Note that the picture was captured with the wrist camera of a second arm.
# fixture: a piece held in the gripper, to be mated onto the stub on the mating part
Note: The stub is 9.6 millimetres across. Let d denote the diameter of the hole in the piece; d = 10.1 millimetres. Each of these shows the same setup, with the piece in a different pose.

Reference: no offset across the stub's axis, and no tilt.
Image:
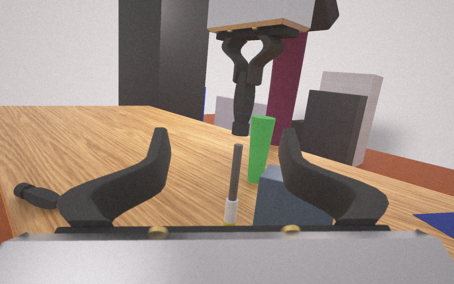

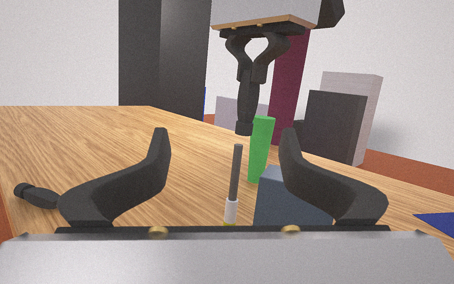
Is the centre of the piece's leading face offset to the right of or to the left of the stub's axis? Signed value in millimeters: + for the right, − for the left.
4
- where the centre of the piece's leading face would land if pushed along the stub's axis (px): [241, 145]
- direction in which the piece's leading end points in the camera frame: [-0.11, 0.96, 0.27]

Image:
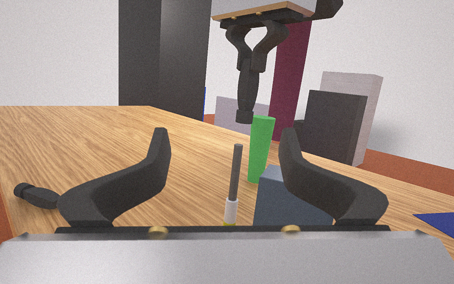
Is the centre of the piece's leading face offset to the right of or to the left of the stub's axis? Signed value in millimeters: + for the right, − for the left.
3
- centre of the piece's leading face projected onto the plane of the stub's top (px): [241, 144]
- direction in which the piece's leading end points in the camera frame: [-0.10, 0.97, 0.24]

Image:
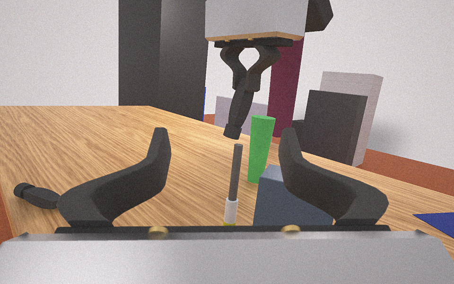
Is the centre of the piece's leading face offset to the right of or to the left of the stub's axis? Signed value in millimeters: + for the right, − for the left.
-9
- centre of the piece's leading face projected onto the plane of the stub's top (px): [230, 141]
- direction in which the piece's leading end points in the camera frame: [-0.29, 0.93, 0.21]

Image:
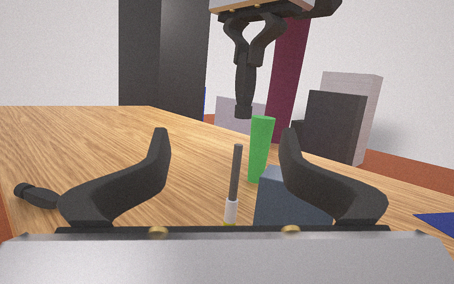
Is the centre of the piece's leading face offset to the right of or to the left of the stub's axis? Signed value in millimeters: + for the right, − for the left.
1
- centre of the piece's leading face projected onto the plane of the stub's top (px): [239, 144]
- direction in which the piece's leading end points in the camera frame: [-0.06, 0.96, 0.27]

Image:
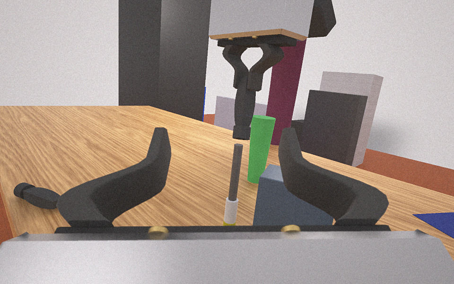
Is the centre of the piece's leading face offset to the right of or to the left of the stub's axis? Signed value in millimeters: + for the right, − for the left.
2
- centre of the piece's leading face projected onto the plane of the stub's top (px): [240, 146]
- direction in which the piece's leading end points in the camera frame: [-0.11, 0.99, -0.09]

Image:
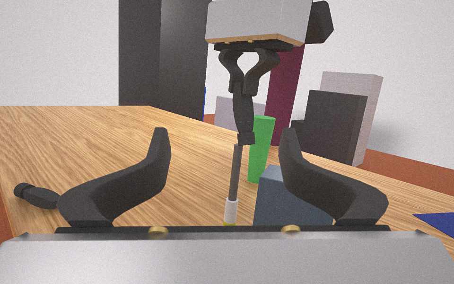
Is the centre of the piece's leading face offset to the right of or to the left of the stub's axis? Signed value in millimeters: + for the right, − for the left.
9
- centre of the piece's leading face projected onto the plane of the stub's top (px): [246, 147]
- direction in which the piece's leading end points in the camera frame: [0.10, 0.99, 0.00]

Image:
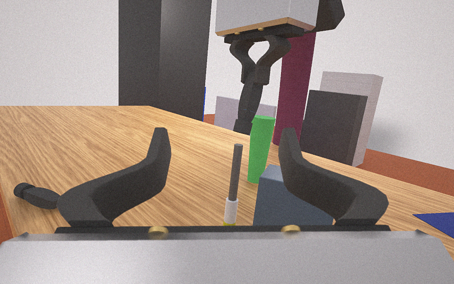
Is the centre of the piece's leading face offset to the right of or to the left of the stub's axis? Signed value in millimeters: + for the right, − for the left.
1
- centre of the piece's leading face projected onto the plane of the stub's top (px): [239, 146]
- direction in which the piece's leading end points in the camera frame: [-0.25, 0.97, 0.00]
